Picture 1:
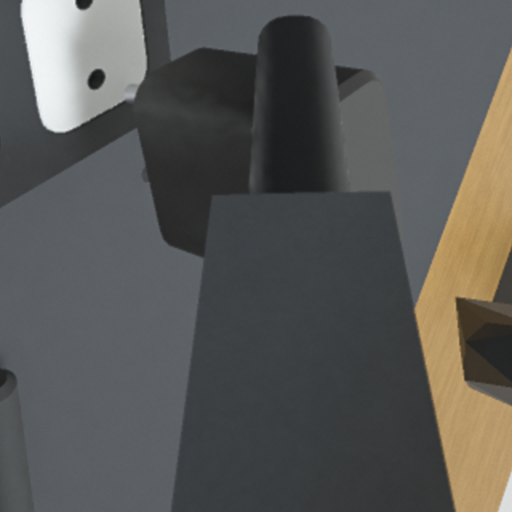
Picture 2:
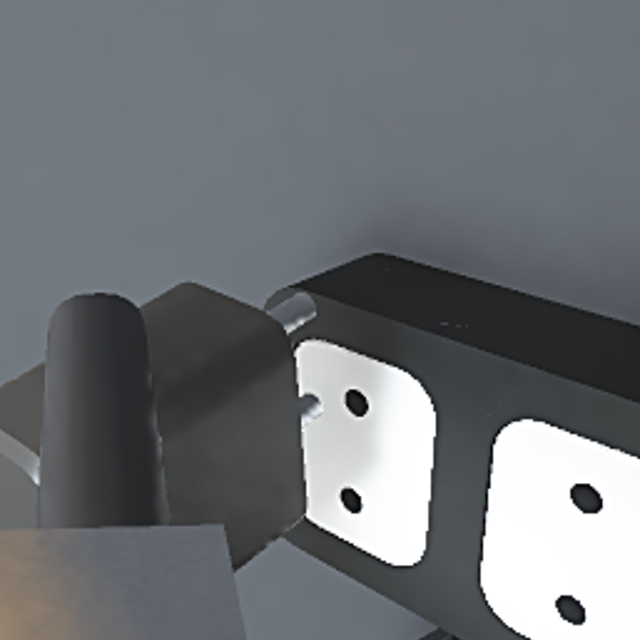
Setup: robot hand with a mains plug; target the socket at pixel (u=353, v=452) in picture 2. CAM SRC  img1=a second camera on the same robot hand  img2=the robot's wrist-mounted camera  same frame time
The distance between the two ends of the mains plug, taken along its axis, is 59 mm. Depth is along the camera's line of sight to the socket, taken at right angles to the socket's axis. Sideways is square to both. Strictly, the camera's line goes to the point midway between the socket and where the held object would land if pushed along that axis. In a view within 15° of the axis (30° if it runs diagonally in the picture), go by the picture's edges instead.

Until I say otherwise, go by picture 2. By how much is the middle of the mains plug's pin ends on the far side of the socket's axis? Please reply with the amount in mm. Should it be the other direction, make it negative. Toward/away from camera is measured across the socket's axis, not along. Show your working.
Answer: Picture 2: tip at (311, 354), socket at (353, 452)
Picture 1: tip at (139, 133), socket at (90, 40)
Let g be the gap along the axis, d the offset away from picture 2's camera, and s the offset downward in picture 2
s ≈ -17.1 mm
In picture 2 it looks -2.4 mm out along the axis: 0.72 g + 0.7 d + 0.04 s = -2.4
In picture 1 it looks 14.9 mm across the axis (down is positive): -0.98 d - 0.17 s = 14.9
Solving: g = 9.5 mm, d = -12.2 mm
So: -12.2
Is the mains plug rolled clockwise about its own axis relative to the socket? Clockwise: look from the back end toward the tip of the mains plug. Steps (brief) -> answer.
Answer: Across its tip, its midline runs from (306, 292) to (315, 413)
Matched to the socket, that would run from (305, 291) to (316, 414)
So it's rolled about 2° clockwise
So: Yes
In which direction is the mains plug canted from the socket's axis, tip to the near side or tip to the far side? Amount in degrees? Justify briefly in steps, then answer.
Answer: If it were straight, the mains plug would be seen about 45° from end-on
It's seen about 52° from end-on
Its back end leans 52 - 45 = 7° to the far side, so its tip points to the near side
So: 7° to the near side
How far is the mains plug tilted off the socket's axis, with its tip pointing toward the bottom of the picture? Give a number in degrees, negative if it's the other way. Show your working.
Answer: Tip at (311, 354)
30 mm back along its center line: (175, 446)
If it were straight, that would be at (174, 418)
The difference has a component of 24.2 px toward the bottom of the picture
At about 7.03 px/mm, that's 24.2 / 7.03 = 3.4 mm
Its back end leans asin(3.4 / 30) = 7° that way, so its tip points toward the top of the picture
So: -7
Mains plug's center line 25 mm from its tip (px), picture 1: (222, 153)
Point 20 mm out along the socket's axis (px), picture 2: (274, 497)
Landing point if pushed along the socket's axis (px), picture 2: (348, 337)
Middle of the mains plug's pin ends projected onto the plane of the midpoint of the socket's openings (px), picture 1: (110, 119)
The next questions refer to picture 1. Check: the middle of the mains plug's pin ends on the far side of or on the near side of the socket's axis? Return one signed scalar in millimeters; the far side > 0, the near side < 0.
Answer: 15.6
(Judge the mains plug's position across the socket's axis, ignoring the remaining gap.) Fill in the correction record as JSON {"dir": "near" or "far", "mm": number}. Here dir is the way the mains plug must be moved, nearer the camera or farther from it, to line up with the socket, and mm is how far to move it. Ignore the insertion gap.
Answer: {"dir": "near", "mm": 15.6}
